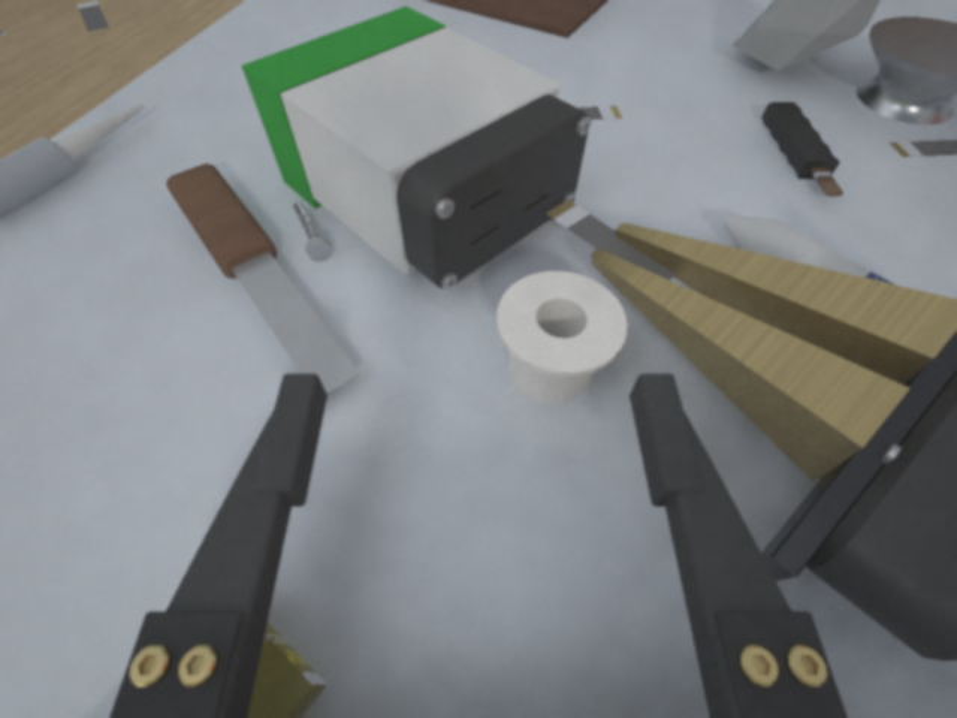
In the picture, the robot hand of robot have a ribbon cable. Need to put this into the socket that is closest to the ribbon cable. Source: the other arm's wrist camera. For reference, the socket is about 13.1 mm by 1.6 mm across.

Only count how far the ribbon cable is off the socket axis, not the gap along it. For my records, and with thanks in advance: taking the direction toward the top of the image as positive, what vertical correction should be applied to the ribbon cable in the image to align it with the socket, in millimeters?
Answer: -2 mm
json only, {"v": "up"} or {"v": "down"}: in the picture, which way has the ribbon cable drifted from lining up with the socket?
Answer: {"v": "up"}
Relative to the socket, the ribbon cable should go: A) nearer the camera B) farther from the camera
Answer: A
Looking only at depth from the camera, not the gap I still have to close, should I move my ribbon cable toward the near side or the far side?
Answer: Toward the near side.
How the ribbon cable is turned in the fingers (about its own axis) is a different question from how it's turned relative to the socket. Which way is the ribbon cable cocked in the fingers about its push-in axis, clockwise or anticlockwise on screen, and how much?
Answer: clockwise, 18°
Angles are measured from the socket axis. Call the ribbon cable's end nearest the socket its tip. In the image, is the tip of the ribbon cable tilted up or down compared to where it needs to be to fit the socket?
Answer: up
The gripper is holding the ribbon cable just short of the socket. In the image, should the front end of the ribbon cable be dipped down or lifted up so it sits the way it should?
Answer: down
